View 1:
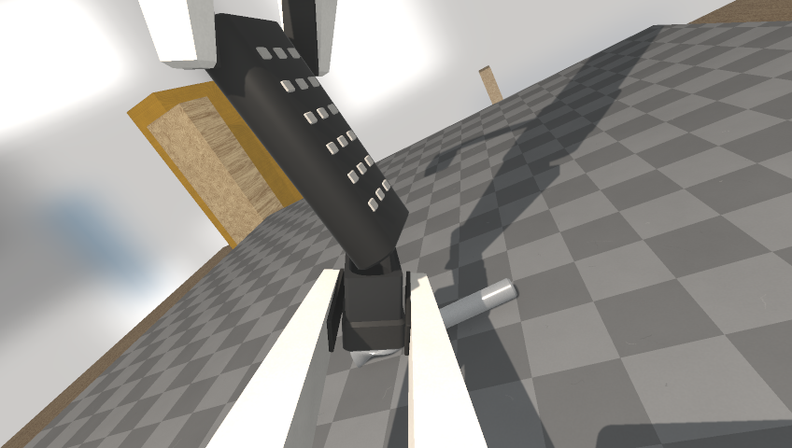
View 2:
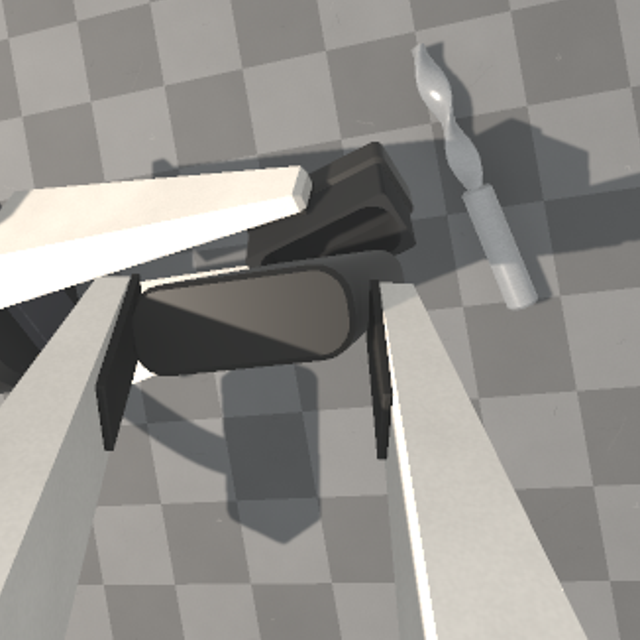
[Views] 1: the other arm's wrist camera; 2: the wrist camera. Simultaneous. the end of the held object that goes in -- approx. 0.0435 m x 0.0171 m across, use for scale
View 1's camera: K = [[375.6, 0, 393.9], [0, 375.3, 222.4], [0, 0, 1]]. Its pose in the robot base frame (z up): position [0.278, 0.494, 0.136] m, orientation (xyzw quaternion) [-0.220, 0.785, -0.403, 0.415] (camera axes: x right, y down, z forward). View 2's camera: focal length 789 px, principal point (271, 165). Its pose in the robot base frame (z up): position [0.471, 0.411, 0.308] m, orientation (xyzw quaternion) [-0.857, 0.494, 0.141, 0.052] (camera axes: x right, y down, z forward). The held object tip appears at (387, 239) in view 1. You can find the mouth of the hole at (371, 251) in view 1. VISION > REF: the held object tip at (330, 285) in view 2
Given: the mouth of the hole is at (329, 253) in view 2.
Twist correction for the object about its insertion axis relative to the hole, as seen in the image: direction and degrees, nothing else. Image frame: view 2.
counterclockwise 19°
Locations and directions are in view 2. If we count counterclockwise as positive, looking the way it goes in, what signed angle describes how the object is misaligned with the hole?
-19°
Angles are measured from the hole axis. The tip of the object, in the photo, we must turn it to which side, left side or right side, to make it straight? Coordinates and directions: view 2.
left
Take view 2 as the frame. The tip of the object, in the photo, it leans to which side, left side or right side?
right
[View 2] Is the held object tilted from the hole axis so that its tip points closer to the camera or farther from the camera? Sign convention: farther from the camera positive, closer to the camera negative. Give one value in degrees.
33
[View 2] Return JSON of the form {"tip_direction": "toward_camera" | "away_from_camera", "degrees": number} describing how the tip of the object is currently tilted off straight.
{"tip_direction": "away_from_camera", "degrees": 33}
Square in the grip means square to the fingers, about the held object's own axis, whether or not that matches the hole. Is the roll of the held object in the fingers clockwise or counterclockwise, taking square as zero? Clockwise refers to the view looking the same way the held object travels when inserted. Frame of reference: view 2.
counterclockwise
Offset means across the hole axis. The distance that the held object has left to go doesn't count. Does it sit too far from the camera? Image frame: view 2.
Yes.
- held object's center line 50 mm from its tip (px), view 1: (310, 133)
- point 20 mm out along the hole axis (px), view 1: (370, 204)
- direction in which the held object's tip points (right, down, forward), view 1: [0.56, 0.79, 0.24]
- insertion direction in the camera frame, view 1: [-0.01, 0.95, 0.32]
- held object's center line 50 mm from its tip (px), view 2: (290, 301)
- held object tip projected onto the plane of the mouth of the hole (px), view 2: (329, 272)
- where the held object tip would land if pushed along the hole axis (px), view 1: (386, 254)
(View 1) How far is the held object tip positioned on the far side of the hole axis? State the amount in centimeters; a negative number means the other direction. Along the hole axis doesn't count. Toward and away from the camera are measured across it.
-0.3
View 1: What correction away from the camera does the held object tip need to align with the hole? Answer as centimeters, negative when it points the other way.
0.3
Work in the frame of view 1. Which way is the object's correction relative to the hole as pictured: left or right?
Left
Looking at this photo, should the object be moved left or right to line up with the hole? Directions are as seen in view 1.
It should be moved left.
